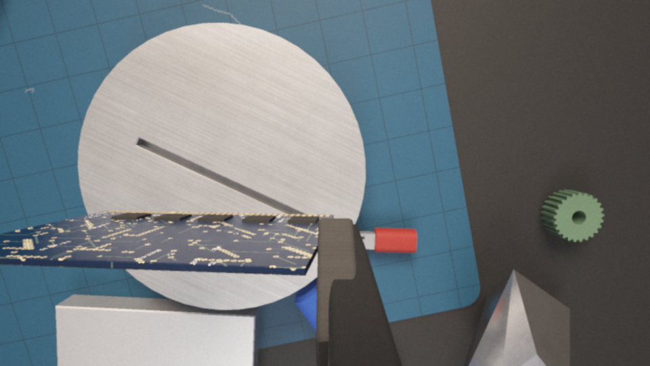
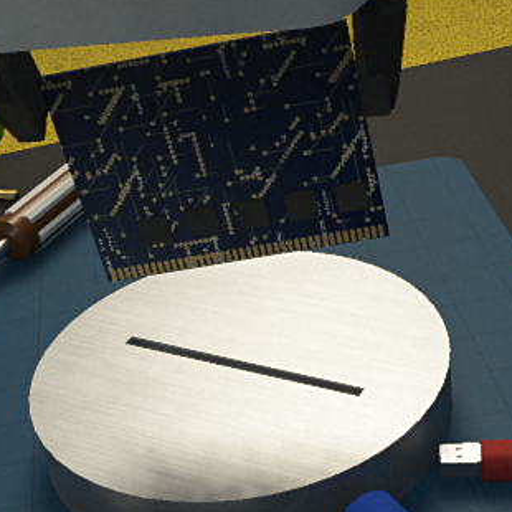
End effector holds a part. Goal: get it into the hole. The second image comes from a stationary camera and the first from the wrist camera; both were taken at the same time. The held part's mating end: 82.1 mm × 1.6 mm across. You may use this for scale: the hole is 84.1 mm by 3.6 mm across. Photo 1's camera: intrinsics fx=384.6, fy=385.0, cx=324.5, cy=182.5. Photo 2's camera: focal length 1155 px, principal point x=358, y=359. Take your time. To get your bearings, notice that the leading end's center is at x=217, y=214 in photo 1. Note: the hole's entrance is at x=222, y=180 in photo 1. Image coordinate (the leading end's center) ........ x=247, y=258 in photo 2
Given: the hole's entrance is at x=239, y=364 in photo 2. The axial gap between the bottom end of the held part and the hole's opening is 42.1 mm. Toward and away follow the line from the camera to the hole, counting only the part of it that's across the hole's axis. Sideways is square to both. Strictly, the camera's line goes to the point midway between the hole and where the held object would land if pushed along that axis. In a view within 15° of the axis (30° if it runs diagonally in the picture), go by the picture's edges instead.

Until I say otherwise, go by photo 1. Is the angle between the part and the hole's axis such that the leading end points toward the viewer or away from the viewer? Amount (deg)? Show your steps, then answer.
If it were straight, the part would be seen about 19° from end-on
It's seen about 23° from end-on
Its back end leans 23 - 19 = 4° away from the viewer, so its leading end points toward the viewer
So: Toward, 4 deg

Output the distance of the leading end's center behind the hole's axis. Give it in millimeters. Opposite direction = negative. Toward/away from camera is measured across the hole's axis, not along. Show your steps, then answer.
Photo 1: leading end at x=217, y=214, hole at x=222, y=180
Photo 2: leading end at x=247, y=258, hole at x=239, y=364
Let g be the gap along the axis, d the offset away from photo 1's camera, and s the offset downward in photo 1
s ≈ 10.8 mm
In photo 1 it looks 6.6 mm out along the axis: 0.28 g + 0.95 d - 0.1 s = 6.6
In photo 2 it looks 29.4 mm out along the axis: 0.82 g - 0.18 d - 0.55 s = 29.4
Solving: g = 42.1 mm, d = -4.3 mm
So: -4.3

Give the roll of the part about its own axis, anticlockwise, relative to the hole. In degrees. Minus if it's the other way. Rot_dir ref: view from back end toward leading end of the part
+25

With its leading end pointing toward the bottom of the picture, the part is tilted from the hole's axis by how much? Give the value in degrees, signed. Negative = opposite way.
+6
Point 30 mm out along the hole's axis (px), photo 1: x=201, y=189
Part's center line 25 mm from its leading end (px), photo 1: x=184, y=228
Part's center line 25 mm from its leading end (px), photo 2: x=225, y=178
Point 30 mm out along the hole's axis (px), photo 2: x=224, y=283
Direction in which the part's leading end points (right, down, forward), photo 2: [0.19, 0.83, 0.53]
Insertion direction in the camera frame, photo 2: [0.08, 0.81, 0.58]
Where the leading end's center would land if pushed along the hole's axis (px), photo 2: x=267, y=376
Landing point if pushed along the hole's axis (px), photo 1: x=243, y=196
